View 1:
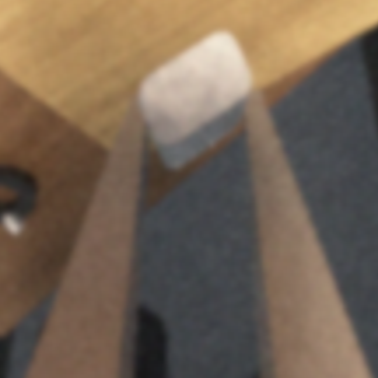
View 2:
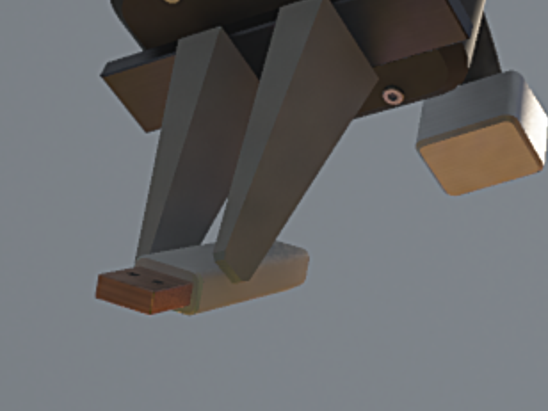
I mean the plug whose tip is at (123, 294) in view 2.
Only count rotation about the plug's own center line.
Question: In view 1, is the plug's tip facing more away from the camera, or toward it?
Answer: away
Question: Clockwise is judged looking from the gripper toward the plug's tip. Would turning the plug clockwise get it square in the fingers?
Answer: yes
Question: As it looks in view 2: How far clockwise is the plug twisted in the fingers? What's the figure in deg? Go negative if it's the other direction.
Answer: 26.9
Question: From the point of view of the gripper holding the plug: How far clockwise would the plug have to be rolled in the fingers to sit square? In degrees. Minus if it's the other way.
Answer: 26.9
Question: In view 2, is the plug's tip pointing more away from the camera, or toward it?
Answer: toward
